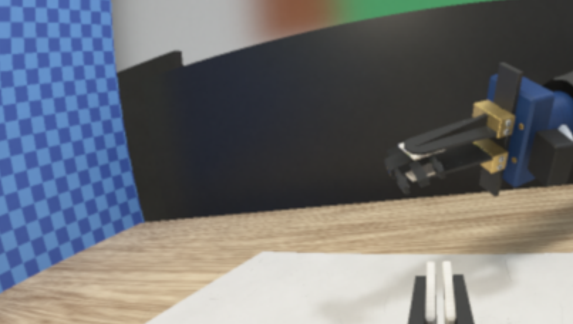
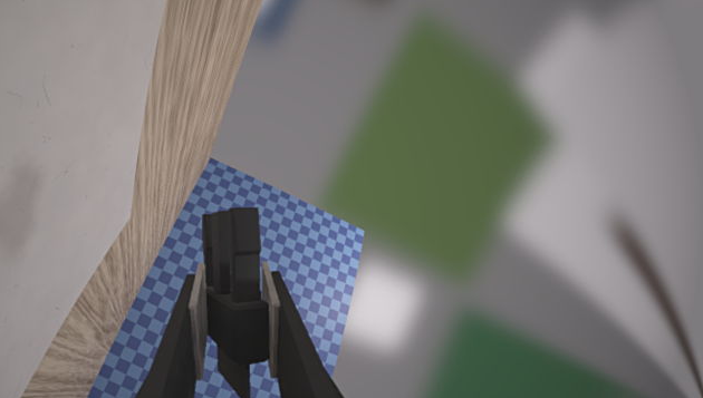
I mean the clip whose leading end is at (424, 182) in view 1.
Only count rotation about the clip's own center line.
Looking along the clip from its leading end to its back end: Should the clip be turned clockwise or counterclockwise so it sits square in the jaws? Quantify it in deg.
clockwise, 18.5°
